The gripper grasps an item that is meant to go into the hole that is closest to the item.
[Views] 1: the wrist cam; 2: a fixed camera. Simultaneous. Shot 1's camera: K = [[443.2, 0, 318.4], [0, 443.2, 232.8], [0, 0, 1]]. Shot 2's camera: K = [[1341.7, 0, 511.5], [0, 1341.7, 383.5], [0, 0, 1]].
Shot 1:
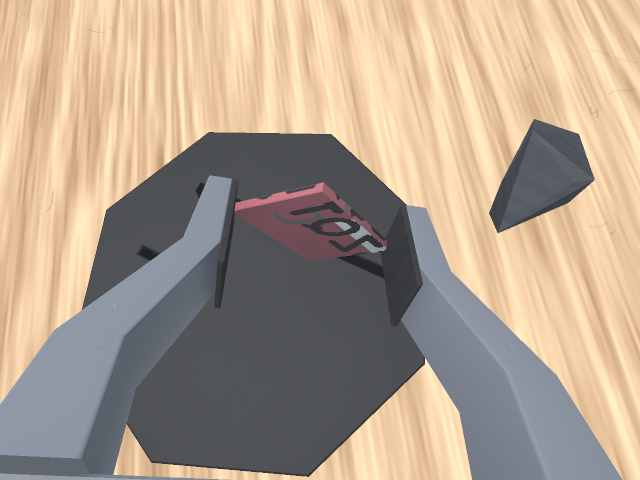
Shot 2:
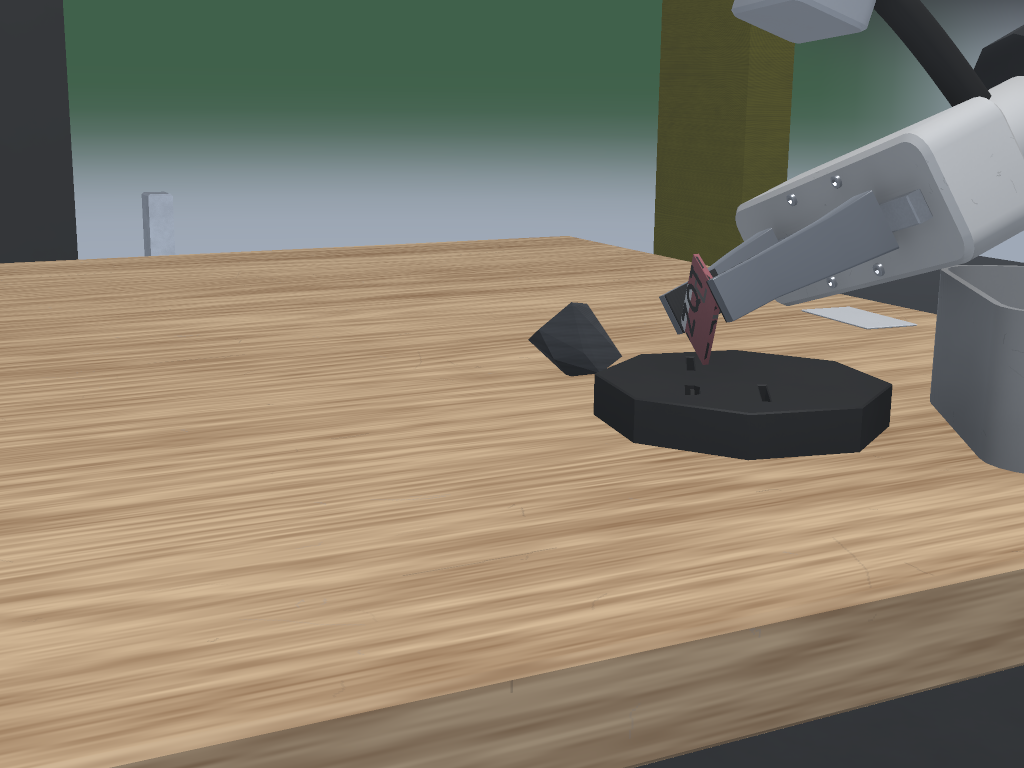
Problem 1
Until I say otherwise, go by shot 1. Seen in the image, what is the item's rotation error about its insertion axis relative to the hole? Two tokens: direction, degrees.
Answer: anticlockwise 21.8
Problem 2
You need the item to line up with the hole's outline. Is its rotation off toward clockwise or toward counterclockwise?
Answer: It's off toward counterclockwise.
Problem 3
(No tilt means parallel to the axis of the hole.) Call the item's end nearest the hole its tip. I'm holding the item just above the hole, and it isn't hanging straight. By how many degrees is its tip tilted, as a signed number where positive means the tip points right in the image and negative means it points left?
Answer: 27.5°
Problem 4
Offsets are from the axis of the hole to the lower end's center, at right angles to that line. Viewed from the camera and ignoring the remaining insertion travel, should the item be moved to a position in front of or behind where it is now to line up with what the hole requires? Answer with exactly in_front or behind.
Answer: behind
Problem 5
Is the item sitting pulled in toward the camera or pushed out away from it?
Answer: Pulled in toward the camera, 0.9 mm.
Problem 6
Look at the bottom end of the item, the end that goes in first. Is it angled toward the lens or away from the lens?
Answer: toward
